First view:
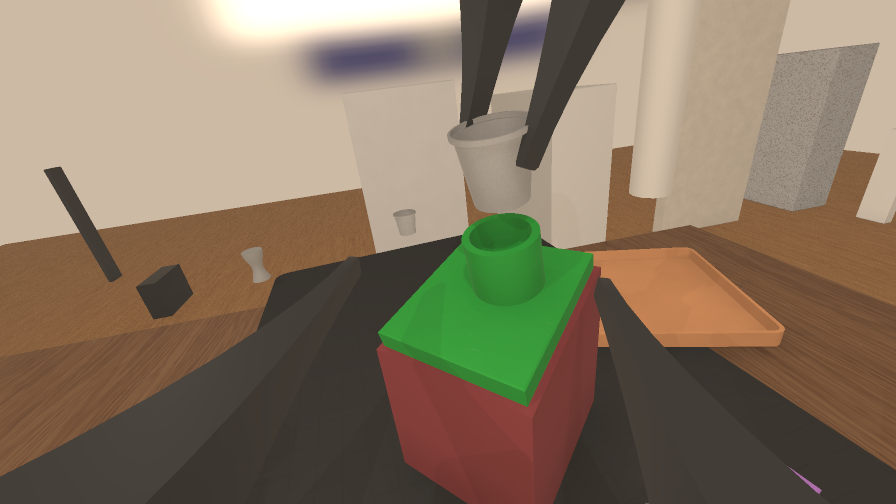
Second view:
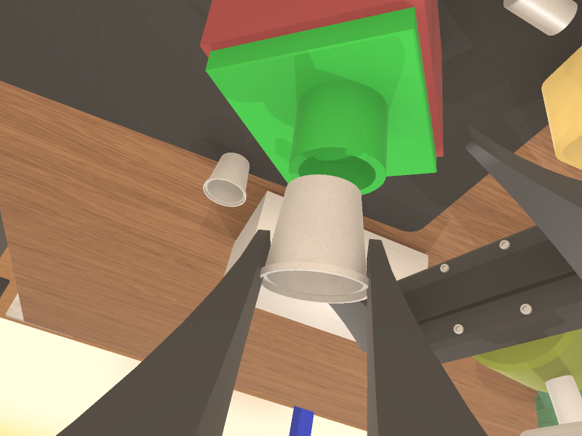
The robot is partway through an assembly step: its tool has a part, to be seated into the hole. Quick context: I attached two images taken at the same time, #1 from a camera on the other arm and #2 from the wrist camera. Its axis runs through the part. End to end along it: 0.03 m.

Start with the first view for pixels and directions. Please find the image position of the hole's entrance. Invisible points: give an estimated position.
(499, 232)
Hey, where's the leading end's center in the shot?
(502, 198)
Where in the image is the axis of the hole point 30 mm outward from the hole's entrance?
(488, 164)
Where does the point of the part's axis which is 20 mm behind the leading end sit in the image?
(494, 152)
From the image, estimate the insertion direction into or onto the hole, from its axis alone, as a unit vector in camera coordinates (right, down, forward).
[0.22, 0.81, 0.54]
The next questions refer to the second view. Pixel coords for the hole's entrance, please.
(336, 174)
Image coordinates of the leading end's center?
(323, 193)
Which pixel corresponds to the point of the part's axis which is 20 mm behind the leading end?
(317, 254)
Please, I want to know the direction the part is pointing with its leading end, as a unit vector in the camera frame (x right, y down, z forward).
[0.12, -0.90, 0.41]
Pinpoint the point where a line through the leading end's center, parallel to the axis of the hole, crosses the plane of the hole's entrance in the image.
(326, 162)
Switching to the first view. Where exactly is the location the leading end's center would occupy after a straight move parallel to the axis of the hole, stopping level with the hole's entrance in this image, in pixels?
(505, 222)
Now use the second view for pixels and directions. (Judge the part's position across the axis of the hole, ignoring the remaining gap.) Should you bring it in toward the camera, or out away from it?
Out away from it
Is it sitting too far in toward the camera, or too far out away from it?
Too far in toward the camera
